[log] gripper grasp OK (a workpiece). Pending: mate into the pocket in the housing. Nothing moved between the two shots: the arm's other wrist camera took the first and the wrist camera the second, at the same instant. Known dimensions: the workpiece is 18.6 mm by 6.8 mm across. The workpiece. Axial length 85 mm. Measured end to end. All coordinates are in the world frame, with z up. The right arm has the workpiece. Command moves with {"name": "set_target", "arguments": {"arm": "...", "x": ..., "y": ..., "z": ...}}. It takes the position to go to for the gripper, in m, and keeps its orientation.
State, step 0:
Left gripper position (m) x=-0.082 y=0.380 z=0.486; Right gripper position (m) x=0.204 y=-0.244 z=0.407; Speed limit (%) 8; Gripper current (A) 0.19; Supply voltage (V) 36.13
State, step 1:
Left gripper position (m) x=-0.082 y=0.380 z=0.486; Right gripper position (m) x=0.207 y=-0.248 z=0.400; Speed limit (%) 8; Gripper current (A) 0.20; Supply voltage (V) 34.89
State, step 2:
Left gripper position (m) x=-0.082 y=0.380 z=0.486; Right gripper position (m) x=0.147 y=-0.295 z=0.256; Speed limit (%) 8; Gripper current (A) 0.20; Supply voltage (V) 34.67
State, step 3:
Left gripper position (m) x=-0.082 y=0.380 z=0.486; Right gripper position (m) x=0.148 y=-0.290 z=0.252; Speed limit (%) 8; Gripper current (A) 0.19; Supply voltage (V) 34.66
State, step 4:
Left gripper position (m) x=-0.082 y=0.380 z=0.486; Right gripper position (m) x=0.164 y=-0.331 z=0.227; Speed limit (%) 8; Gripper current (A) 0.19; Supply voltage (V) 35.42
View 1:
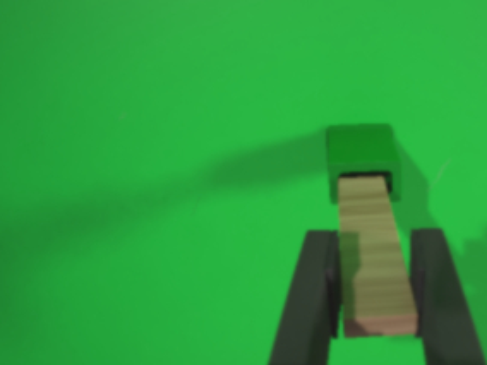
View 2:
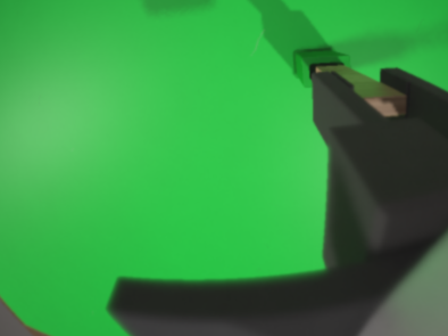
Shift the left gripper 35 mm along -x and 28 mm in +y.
{"name": "set_target", "arguments": {"arm": "left", "x": -0.117, "y": 0.408, "z": 0.486}}
